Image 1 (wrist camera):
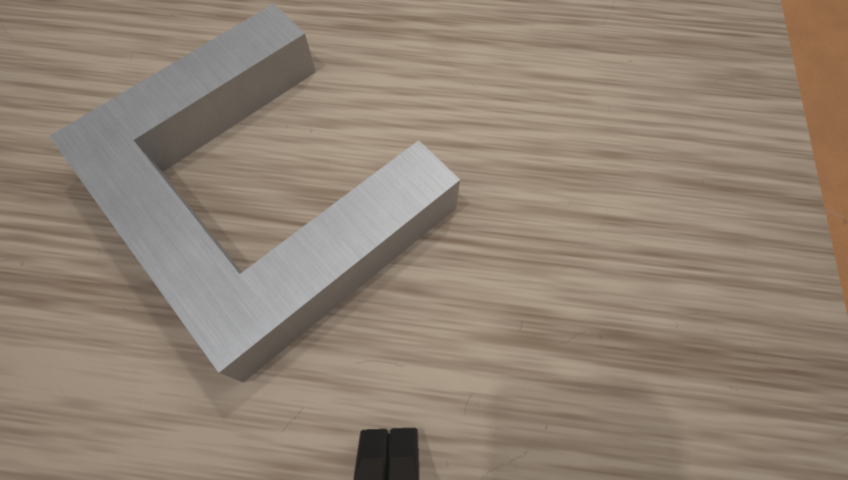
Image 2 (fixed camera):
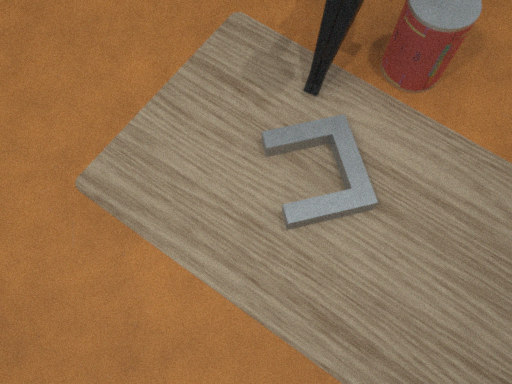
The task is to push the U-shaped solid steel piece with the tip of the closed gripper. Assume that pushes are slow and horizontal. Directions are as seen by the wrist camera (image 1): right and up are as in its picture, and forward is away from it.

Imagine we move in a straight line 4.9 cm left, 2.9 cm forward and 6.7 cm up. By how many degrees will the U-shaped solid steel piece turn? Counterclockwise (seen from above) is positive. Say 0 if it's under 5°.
0

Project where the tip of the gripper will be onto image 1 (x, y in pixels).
(262, 228)

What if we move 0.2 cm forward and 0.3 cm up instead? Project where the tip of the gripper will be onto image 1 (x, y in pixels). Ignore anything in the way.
(390, 431)
